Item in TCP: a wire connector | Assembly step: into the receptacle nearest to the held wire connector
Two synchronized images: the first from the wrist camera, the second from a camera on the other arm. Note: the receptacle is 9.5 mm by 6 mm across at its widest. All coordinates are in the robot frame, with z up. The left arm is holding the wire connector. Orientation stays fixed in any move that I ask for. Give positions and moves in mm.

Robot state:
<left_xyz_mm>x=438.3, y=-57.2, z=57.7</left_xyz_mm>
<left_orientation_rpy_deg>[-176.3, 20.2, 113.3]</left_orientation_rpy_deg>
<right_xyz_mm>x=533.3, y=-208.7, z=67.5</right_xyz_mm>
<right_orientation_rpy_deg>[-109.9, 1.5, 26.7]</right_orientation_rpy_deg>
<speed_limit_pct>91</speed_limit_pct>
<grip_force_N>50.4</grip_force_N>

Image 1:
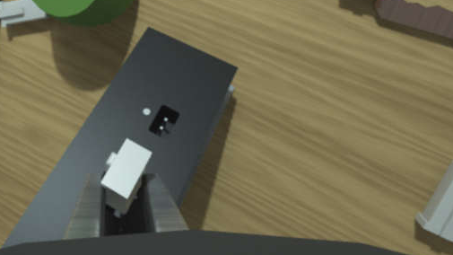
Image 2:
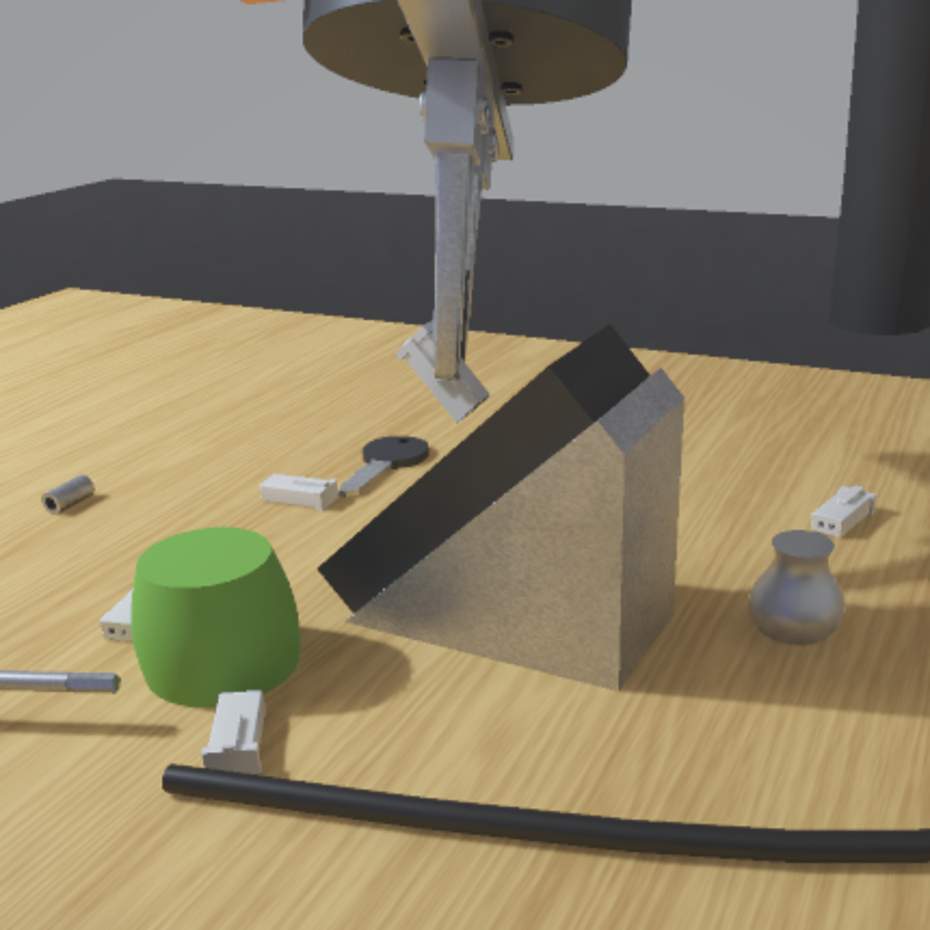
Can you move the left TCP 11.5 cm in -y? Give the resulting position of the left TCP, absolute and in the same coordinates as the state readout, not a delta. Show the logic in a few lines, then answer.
Now at x=438.3, y=-57.2, z=57.7
Move by x=0.0, y=-115.0, z=0.0
x: 438.3 + 0.0 = 438.3
y: -57.2 - 115.0 = -172.2
z: 57.7 + 0.0 = 57.7
Answer: x=438.3, y=-172.2, z=57.7
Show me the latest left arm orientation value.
[-176.3, 20.2, 113.3]
